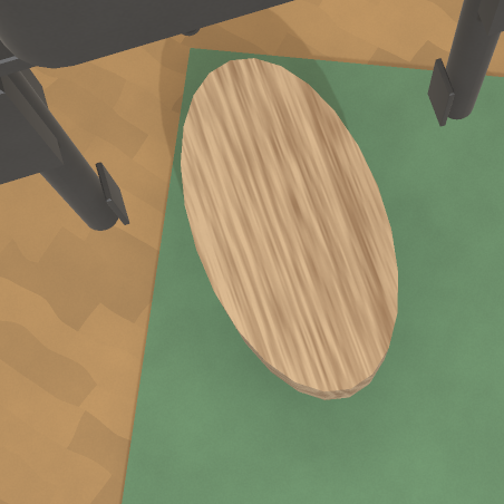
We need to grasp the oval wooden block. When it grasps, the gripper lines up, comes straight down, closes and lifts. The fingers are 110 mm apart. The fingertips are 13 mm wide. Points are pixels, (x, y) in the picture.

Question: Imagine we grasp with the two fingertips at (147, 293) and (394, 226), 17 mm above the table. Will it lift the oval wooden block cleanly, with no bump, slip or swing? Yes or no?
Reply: Yes
